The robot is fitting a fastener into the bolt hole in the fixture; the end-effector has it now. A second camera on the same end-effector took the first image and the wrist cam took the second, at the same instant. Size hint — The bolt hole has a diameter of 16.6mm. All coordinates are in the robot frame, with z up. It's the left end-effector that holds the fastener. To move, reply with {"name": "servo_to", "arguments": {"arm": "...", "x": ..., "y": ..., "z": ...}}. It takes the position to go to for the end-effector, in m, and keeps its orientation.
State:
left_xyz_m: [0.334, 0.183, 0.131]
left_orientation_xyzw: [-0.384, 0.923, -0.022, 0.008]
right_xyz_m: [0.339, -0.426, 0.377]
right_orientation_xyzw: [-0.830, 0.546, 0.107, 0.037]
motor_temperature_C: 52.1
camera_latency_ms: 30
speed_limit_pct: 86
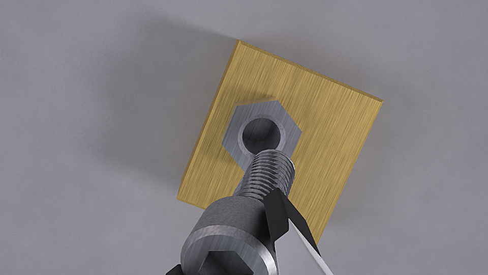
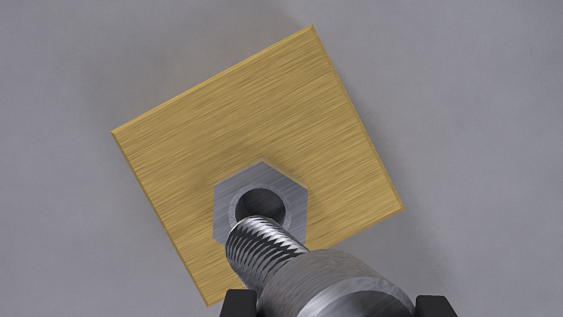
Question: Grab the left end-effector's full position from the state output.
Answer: [0.334, 0.183, 0.131]
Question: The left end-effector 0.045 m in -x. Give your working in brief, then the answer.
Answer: Now at [0.334, 0.183, 0.131]
Move by [-0.045, 0.000, 0.000]
x: 0.334 - 0.045 = 0.289
y: 0.183 + 0.000 = 0.183
z: 0.131 + 0.000 = 0.131
So: {"name": "servo_to", "arguments": {"arm": "left", "x": 0.289, "y": 0.183, "z": 0.131}}
